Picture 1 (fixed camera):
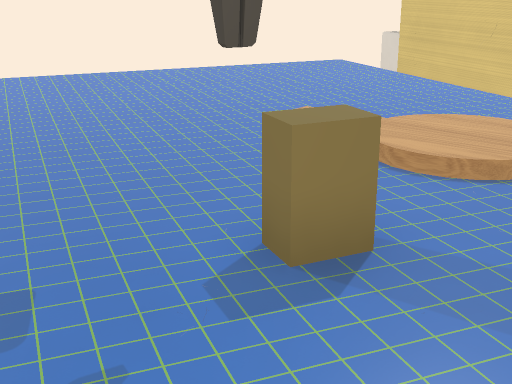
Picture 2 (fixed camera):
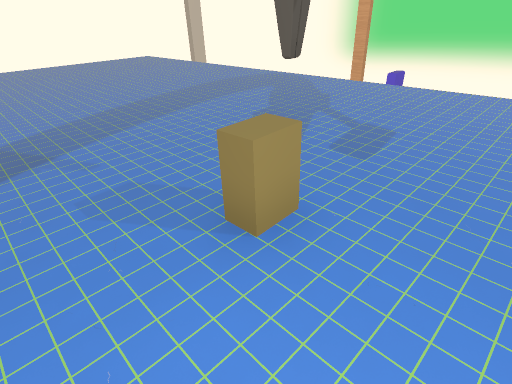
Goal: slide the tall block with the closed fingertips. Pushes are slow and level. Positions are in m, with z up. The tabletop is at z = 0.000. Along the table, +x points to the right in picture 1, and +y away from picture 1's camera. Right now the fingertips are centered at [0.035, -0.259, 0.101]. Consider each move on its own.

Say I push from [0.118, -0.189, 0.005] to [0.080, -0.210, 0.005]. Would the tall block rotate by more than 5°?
Yes.

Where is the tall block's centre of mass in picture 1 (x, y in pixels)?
[318, 182]

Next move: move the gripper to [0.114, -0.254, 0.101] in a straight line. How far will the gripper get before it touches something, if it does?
All the way

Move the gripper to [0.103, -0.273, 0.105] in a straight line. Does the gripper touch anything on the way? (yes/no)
no
